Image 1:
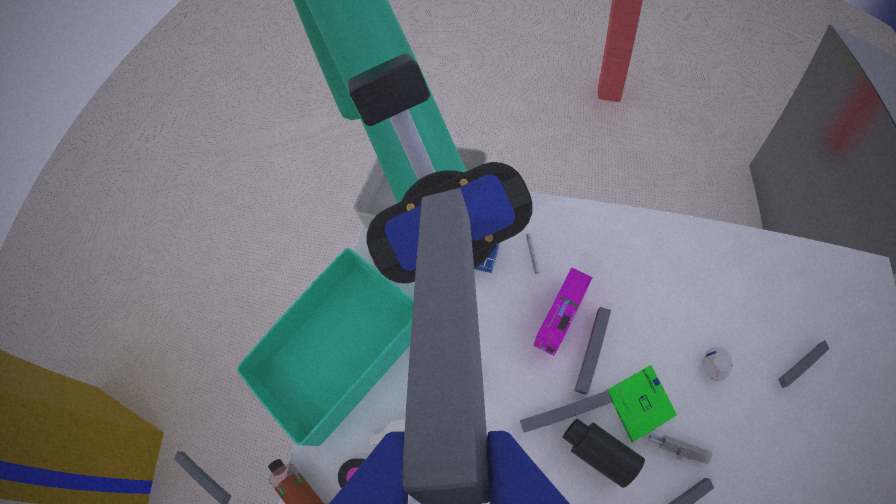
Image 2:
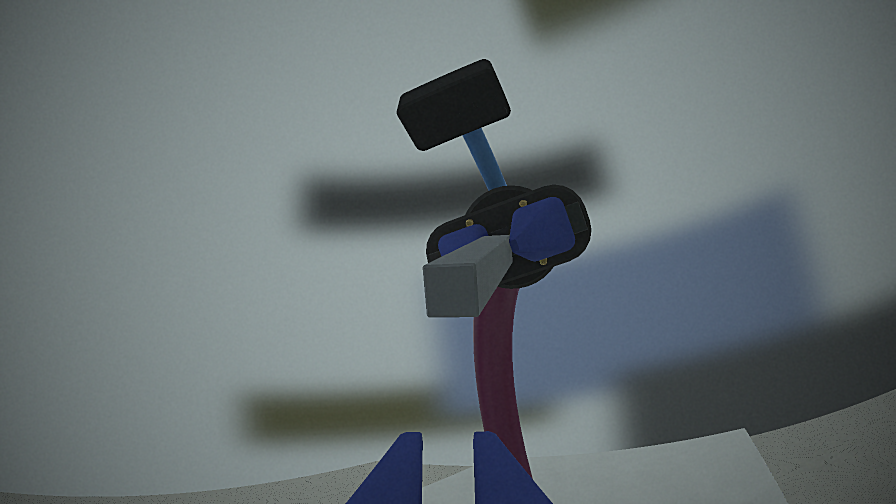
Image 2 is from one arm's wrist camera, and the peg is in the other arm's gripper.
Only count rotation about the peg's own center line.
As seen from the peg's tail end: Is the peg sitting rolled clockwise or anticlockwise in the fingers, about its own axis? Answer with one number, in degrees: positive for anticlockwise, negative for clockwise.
16
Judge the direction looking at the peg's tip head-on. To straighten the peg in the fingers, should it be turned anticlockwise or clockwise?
anticlockwise
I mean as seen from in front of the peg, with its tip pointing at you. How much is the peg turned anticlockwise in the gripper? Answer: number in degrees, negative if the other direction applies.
-16
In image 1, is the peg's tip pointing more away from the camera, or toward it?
away
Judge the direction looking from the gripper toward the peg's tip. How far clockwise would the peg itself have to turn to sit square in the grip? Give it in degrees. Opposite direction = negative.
16
